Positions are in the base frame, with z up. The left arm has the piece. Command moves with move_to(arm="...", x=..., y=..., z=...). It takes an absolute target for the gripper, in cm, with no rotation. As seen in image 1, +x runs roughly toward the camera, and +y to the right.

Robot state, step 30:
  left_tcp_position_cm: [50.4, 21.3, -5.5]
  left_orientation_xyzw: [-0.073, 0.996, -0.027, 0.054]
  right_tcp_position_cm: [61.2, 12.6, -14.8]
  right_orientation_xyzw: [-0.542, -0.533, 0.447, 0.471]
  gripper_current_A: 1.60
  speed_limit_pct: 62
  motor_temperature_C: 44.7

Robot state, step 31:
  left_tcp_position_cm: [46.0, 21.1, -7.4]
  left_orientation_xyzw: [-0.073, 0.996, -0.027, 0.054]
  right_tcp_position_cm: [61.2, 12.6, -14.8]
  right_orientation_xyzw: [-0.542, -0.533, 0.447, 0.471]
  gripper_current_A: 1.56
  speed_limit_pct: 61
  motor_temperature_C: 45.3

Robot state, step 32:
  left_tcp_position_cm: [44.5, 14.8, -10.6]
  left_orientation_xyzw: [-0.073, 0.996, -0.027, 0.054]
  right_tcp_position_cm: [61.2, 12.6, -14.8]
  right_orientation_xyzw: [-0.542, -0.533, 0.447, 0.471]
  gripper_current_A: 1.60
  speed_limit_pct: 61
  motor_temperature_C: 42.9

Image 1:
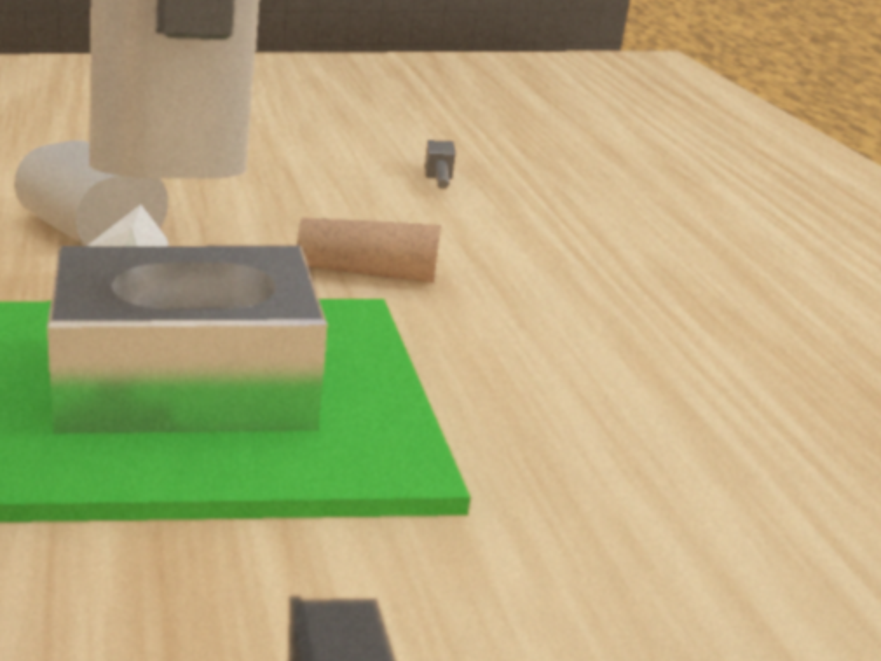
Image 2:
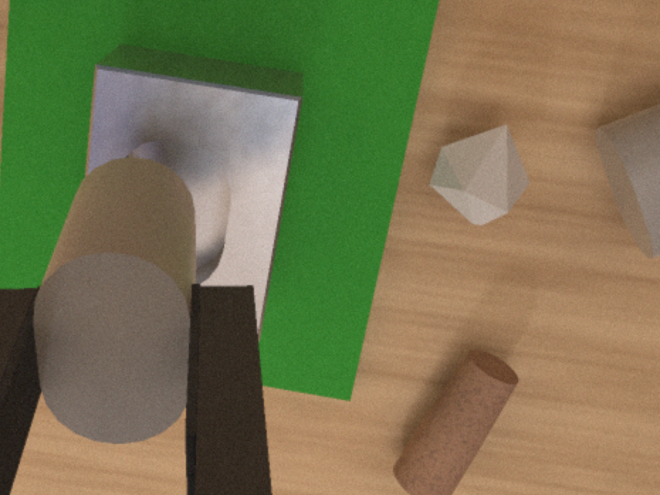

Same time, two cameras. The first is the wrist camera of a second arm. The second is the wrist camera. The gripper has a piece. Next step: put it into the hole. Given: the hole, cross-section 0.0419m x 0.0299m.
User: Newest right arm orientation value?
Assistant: [-0.542, -0.533, 0.447, 0.471]

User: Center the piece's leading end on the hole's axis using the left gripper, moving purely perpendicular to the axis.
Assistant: move_to(arm="left", x=44.2, y=15.5, z=-10.6)
